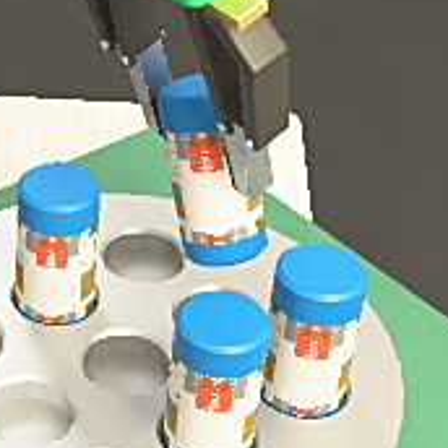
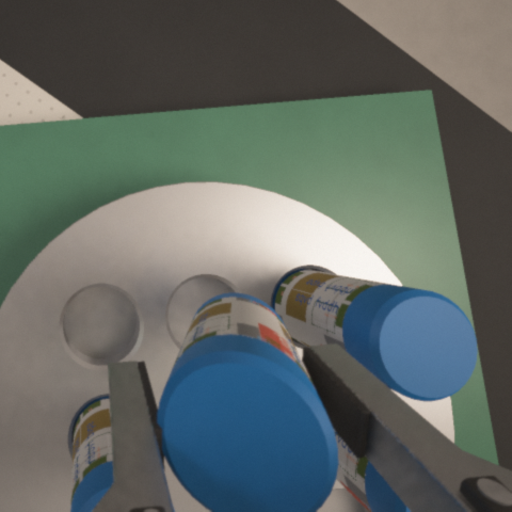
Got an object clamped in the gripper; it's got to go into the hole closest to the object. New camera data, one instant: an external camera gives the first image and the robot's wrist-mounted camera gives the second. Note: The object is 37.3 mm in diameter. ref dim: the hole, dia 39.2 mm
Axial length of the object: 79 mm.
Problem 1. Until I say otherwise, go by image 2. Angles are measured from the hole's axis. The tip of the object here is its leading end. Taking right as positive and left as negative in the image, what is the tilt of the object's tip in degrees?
22°
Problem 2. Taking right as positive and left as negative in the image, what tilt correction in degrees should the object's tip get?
-22°
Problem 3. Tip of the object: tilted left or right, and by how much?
Right by 22°
